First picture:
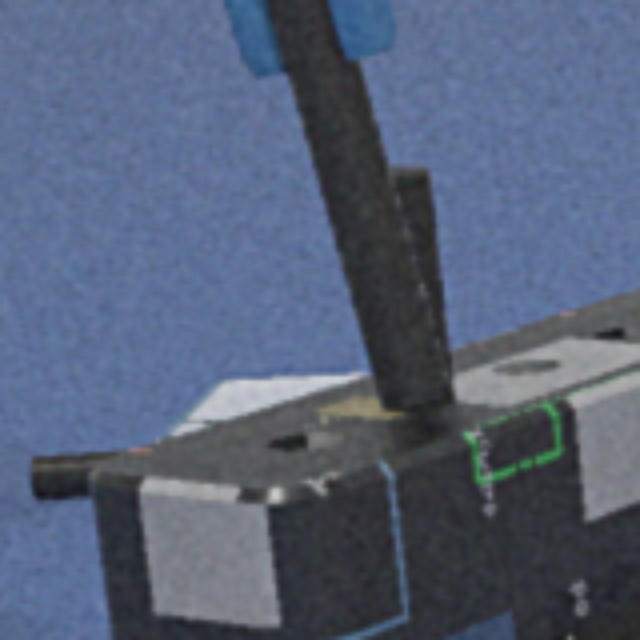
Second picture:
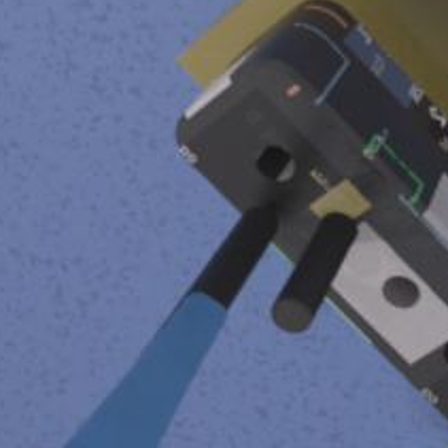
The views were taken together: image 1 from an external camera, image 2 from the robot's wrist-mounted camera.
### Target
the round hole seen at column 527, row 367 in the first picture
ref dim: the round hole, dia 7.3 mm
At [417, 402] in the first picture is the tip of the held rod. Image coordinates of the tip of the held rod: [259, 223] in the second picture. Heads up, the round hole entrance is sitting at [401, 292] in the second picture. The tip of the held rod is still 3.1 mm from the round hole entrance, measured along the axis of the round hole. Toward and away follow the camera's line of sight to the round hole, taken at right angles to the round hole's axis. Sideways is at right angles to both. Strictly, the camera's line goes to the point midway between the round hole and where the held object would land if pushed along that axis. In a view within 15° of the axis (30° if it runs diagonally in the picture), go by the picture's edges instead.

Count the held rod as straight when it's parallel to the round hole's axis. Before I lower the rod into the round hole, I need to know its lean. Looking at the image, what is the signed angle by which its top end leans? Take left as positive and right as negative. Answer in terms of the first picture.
9°
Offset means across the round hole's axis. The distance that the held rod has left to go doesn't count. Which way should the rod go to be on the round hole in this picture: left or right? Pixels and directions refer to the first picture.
right
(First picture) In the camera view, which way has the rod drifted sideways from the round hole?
To the left
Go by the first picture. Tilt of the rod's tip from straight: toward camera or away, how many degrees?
Toward, 4°
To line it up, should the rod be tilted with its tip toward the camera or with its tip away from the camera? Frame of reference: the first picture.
Tilt it 4° with its tip away from the camera.
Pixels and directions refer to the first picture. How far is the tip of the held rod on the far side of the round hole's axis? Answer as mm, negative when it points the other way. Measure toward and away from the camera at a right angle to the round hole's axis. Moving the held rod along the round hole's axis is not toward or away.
-26
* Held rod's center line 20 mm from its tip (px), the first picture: [361, 204]
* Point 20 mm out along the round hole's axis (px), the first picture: [508, 179]
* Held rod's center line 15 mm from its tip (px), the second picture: [231, 265]
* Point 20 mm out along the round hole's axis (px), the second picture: [368, 370]
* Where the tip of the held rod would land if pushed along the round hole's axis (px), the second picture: [266, 213]
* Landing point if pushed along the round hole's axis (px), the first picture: [421, 433]
